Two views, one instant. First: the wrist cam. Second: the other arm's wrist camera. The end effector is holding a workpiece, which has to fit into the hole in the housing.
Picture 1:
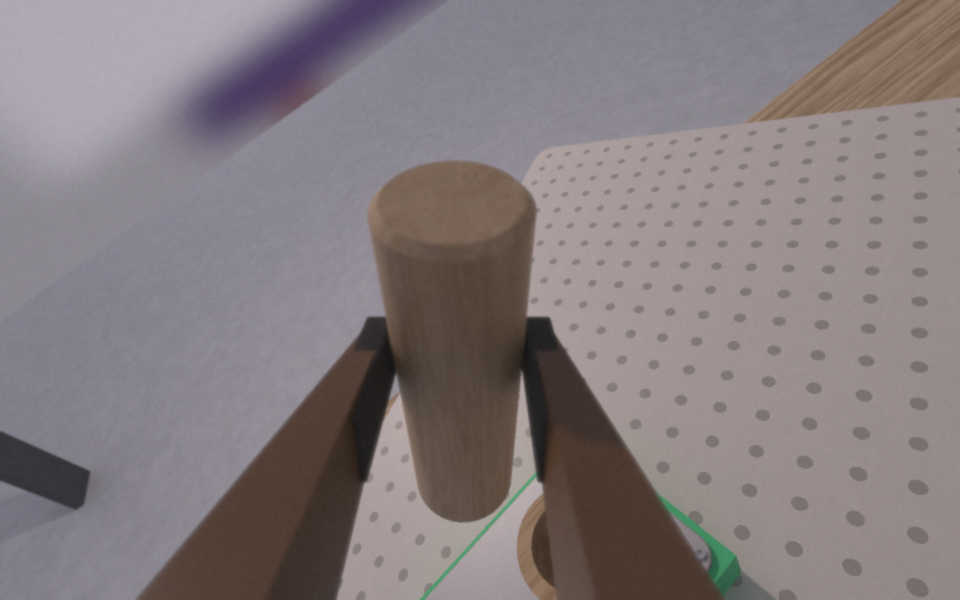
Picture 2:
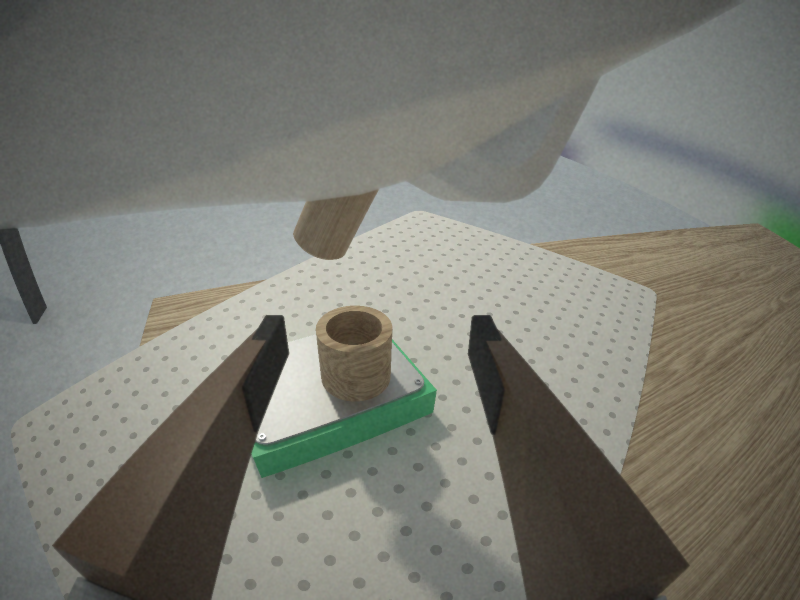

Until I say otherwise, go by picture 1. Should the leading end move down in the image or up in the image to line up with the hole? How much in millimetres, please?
Down, 9.8 mm

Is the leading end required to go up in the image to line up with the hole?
No

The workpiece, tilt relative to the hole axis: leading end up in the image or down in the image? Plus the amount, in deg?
Down, 1 degree

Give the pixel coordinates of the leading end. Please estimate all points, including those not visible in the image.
(464,477)

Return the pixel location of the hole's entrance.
(573,542)

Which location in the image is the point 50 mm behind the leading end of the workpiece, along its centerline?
(460,389)

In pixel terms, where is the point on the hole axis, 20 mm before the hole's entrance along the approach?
(554,523)

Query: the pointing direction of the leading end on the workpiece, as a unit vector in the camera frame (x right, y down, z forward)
[0.00, 0.72, 0.70]

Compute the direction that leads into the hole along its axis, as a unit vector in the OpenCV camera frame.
[0.43, 0.63, 0.64]

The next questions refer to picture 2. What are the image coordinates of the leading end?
(318,244)

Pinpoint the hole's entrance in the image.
(354,326)

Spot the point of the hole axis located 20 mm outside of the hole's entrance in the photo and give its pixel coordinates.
(353,298)

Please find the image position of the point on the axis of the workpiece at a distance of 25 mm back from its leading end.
(336,206)

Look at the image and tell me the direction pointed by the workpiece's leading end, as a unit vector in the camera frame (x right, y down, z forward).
[-0.46, 0.72, 0.52]

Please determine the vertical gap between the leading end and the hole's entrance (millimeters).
46.0 mm

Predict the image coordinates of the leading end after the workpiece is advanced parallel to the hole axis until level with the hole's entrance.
(323,312)

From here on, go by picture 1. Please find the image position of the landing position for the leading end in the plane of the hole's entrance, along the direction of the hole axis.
(516,524)
